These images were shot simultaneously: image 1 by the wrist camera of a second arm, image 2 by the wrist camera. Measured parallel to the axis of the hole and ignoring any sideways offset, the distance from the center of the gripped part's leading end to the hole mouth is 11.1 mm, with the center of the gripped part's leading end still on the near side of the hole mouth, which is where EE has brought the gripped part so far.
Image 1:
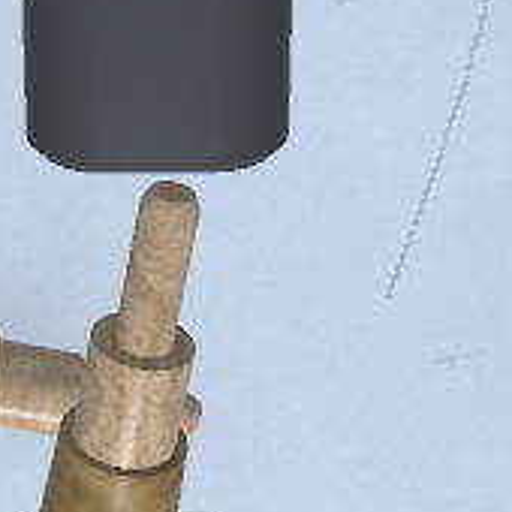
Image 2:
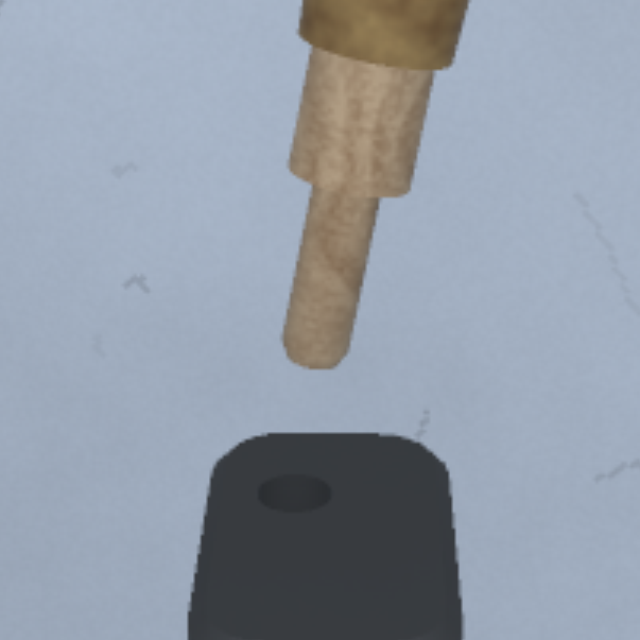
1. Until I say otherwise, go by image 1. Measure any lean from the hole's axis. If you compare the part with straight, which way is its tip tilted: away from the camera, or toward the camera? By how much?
Toward the camera, 3 degrees
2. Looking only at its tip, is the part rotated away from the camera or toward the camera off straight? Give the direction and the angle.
Toward the camera, 3°
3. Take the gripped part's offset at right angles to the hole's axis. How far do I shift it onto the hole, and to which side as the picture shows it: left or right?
1.3 mm to the right
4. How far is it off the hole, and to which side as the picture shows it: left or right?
1.3 mm to the left
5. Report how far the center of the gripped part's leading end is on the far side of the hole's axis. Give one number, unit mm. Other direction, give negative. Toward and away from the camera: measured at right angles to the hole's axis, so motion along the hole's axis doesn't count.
1.3
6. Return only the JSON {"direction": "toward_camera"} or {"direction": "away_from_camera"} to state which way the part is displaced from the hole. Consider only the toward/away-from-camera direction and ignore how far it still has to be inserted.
{"direction": "away_from_camera"}
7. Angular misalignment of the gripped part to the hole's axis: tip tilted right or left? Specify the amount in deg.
10 deg right
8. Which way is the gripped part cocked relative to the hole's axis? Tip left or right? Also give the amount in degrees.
10 deg right
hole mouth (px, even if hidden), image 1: [188, 77]
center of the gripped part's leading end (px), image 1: [172, 191]
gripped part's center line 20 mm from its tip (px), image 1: [134, 384]
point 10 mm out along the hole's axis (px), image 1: [187, 186]
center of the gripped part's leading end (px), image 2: [312, 359]
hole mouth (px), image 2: [294, 493]
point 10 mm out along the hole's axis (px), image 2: [295, 379]
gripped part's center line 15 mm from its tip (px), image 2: [348, 180]
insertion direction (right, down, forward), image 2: [-0.03, 0.96, 0.27]
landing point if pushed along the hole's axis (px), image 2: [310, 485]
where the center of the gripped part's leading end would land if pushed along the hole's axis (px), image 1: [173, 71]
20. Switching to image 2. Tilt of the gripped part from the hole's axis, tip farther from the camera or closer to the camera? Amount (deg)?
3 deg closer
